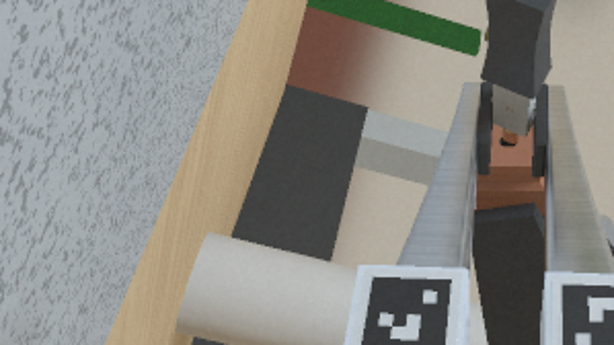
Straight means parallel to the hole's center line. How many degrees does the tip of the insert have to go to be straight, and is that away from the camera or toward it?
4°, toward the camera
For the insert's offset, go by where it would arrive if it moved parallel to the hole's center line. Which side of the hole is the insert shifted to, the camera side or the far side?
The camera side, 13 mm.
